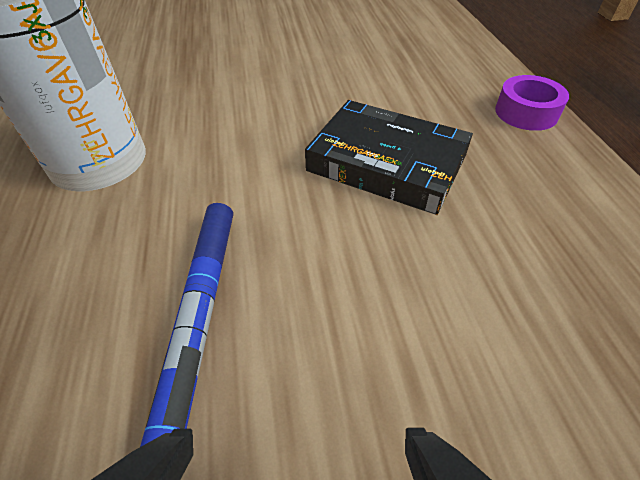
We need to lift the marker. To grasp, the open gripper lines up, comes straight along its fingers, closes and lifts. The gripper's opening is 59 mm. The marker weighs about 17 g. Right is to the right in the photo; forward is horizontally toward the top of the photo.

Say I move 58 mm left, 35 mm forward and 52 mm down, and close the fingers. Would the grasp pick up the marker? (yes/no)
yes

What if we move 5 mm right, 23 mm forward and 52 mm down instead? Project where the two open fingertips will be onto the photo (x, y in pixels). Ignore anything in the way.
(248, 415) and (391, 414)

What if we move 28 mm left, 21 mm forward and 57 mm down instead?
(170, 424) and (310, 423)

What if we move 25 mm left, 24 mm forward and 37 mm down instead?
(166, 401) and (318, 400)

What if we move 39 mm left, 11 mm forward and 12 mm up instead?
(50, 389) and (263, 388)

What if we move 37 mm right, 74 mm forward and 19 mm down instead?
(323, 269) and (461, 267)
